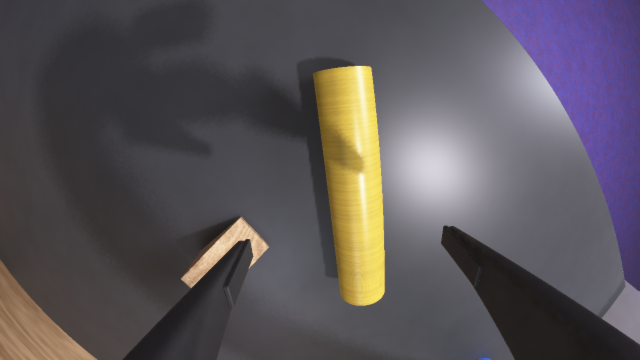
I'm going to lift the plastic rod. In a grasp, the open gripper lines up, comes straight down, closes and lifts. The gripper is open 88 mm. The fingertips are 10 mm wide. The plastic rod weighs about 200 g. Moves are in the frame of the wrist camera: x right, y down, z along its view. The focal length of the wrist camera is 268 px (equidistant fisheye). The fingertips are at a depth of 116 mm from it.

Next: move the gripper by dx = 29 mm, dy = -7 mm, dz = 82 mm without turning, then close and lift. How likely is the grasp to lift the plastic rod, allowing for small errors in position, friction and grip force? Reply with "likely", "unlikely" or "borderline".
likely

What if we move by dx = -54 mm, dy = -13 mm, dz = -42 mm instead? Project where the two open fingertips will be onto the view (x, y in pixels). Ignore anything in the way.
[92, 228] and [329, 227]

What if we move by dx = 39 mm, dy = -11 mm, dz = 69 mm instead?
[331, 208] and [448, 200]

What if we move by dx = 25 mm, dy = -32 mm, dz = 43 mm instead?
[310, 178] and [448, 170]

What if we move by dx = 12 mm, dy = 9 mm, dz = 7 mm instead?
[280, 263] and [455, 248]

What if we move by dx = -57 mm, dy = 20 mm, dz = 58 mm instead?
[197, 250] and [320, 249]

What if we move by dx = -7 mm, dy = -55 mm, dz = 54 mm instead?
[261, 142] and [395, 134]

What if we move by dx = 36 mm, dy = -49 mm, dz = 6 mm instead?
[330, 139] and [493, 135]

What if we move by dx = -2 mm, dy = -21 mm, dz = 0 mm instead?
[247, 201] and [440, 189]
